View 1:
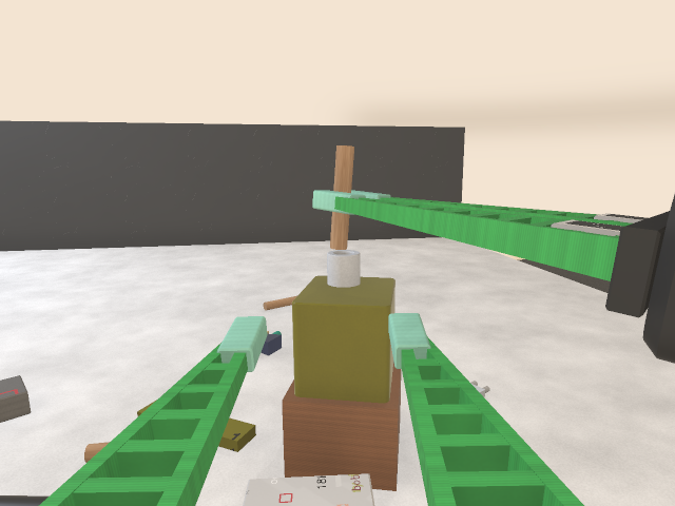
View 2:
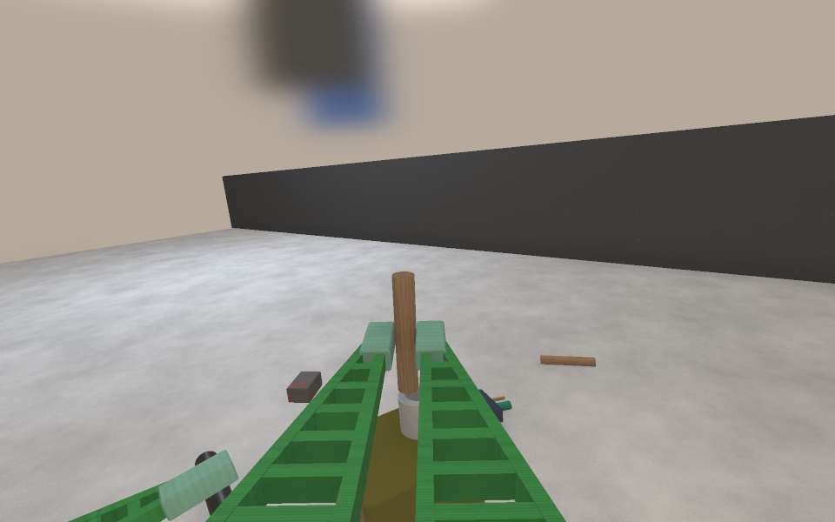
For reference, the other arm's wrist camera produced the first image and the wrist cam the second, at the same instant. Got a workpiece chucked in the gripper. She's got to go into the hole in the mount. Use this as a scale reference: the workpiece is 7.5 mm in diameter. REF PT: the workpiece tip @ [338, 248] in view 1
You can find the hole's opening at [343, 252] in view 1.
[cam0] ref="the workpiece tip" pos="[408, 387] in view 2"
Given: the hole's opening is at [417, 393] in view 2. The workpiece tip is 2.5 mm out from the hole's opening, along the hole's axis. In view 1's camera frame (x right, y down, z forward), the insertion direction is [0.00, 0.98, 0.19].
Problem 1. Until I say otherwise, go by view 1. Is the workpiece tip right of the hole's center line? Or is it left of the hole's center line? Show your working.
Bottom at [338, 248], hole at [343, 252]
Gap along the axis ≈ 2.5 mm
Pushed straight in, it lands at [338, 253]
Its miss has a component of 5.1 px left
Scale that way ≈ 2.27 px/mm
Offset = 5.1 / 2.27 = 2.2 mm
=> left
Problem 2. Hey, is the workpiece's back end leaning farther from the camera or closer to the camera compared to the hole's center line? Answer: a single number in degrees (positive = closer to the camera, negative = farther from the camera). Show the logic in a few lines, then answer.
If it were straight, the workpiece would be seen about 80° from end-on
It's seen about 79° from end-on
Its back end leans 80 - 79 = 1° closer to the camera, so its bottom points farther from the camera
=> 1
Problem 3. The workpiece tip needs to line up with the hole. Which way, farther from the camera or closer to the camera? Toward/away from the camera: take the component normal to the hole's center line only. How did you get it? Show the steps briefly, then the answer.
View 1: bottom at [338, 248], hole at [343, 252]
View 2: bottom at [408, 387], hole at [417, 393]
Let g be the gap along the axis, d the offset away from view 1's camera, and s the offset to the right in view 1
s ≈ -2.3 mm
In view 1 it looks 2.0 mm out along the axis: 0.98 g + 0.19 d = 2.0
In view 2 it looks -3.4 mm across the axis (right is positive): 0.79 d + 0.61 s = -3.4
Solving: g = 2.5 mm, d = -2.5 mm
=> farther
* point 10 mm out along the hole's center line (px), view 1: [343, 230]
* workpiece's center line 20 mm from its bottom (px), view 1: [341, 202]
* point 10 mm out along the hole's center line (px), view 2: [415, 368]
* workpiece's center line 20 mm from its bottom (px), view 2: [405, 338]
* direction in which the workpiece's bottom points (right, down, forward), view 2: [0.03, 0.95, 0.31]
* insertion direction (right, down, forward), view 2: [0.07, 0.97, 0.24]
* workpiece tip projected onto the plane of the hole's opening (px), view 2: [408, 393]
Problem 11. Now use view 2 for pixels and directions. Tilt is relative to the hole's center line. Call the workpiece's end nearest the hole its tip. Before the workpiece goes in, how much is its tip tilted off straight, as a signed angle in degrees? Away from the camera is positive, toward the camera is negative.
+4°
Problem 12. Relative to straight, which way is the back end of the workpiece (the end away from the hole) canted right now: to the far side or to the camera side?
Camera side
